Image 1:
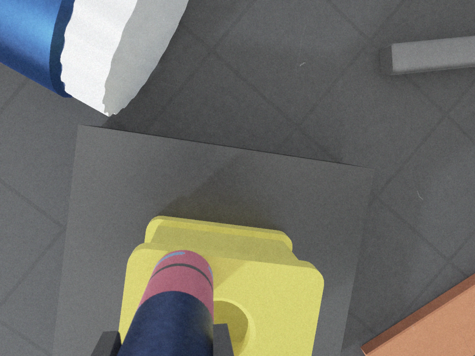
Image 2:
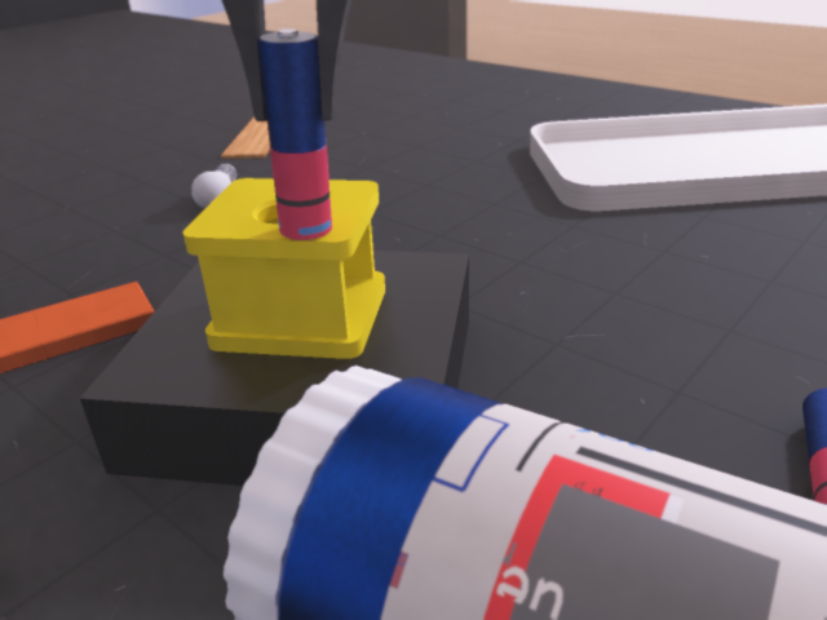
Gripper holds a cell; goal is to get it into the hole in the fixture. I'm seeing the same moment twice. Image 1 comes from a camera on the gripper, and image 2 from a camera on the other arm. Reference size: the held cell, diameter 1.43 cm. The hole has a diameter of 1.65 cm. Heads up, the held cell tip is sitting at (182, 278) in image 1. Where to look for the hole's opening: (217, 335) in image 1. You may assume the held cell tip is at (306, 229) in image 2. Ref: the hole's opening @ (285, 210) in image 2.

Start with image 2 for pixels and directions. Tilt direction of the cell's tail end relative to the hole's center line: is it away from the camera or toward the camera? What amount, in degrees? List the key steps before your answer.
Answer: If it were straight, the cell would be seen about 65° from end-on
It's seen about 65° from end-on
Its tail end leans 65 - 65 = 0°
=> 0 degrees
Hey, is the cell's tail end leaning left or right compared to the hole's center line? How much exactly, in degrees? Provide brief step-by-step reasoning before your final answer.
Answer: Leading end at (306, 229)
50 mm back along its center line: (288, 36)
If it were straight, that would be at (281, 36)
The difference has a component of 6.9 px right
At about 4.29 px/mm, that's 6.9 / 4.29 = 1.6 mm
Its tail end leans asin(1.6 / 50) = 2° that way, so its leading end points left
=> right, 2 degrees
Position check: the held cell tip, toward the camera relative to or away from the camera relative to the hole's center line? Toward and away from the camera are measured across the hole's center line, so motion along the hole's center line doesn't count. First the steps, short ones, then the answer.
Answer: Image 2: leading end at (306, 229), hole at (285, 210)
Image 1: leading end at (182, 278), hole at (217, 335)
Let g be the gap along the axis, d the offset away from image 2's camera, and s the offset to the right in image 2
s ≈ 5.0 mm
In image 2 it looks -5.9 mm out along the axis: 0.92 g + 0.39 d = -5.9
In image 1 it looks -13.2 mm out along the axis: 0.48 g + 0.87 d + 0.1 s = -13.2
Solving: g = 0.3 mm, d = -15.9 mm
=> toward
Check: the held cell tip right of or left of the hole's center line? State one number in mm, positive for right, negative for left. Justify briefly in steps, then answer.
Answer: Leading end at (306, 229), hole at (285, 210)
Gap along the axis ≈ 0.4 mm
Pushed straight in, it lands at (306, 231)
Its miss has a component of 17.9 px right
Scale that way ≈ 3.61 px/mm
Offset = 17.9 / 3.61 = 5.0 mm
=> 5.0
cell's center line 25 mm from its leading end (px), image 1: (172, 333)
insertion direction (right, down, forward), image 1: [-0.10, -0.11, 0.99]
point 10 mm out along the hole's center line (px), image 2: (280, 177)
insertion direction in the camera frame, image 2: [0.04, 0.85, 0.52]
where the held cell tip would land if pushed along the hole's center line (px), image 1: (182, 278)
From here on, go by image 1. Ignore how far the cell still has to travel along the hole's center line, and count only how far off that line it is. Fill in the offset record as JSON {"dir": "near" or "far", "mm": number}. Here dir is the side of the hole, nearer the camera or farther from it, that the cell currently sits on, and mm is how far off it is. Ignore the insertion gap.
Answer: {"dir": "near", "mm": 14.6}
